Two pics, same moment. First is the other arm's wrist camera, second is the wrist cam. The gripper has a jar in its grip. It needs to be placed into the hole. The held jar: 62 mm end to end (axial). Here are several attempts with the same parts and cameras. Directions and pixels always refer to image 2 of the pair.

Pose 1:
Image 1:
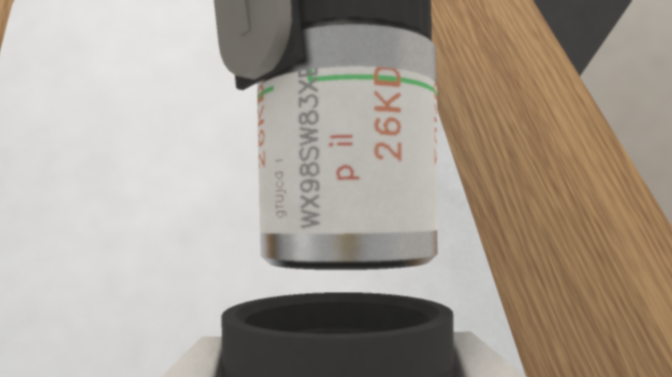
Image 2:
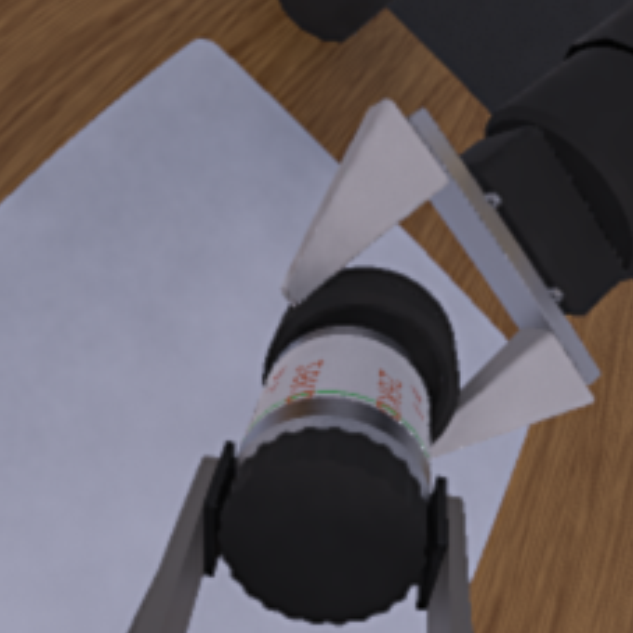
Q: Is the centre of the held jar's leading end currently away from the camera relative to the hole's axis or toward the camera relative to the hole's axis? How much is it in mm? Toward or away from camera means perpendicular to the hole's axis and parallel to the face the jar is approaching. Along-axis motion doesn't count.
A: toward, 1 mm
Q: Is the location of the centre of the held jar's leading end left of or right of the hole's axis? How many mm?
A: left, 3 mm
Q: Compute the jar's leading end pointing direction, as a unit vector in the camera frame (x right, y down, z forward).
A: [0.00, -0.52, 0.85]

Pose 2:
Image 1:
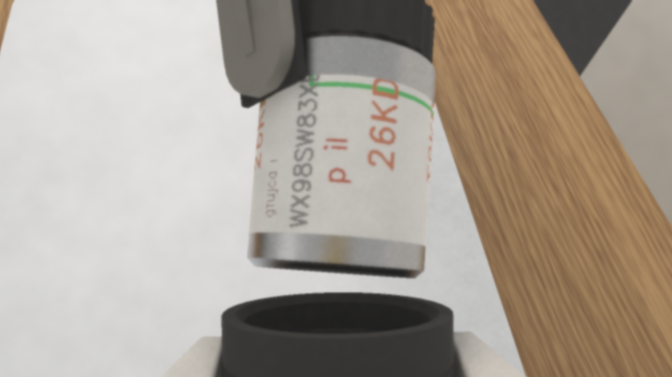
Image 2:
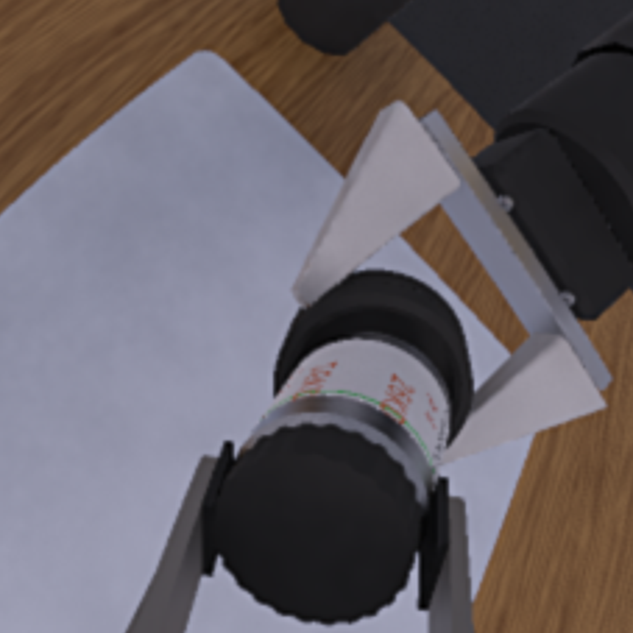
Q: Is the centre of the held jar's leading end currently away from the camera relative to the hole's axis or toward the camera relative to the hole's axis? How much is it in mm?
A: away, 1 mm
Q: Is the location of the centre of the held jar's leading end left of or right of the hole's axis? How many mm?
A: 0 mm
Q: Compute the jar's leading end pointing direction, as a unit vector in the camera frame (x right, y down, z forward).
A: [0.13, -0.48, 0.87]

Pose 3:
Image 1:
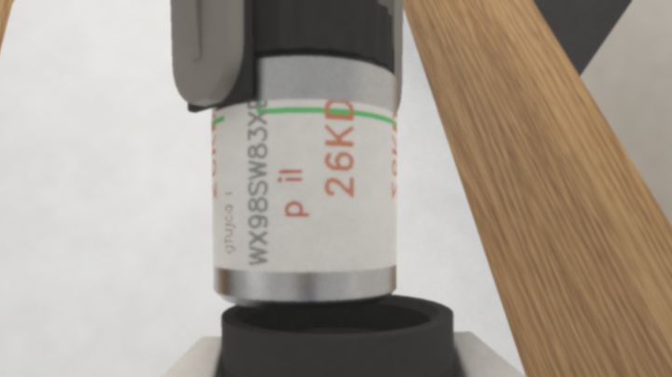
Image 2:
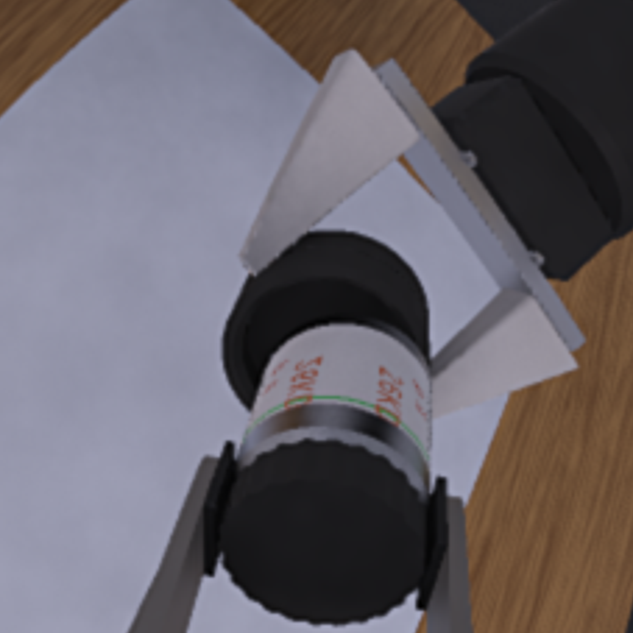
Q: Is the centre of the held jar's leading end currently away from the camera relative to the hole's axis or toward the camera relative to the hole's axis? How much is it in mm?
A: away, 3 mm
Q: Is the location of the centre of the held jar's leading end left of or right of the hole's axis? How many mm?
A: right, 7 mm
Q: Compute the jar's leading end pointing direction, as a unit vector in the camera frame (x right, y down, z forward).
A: [0.02, -0.62, 0.79]
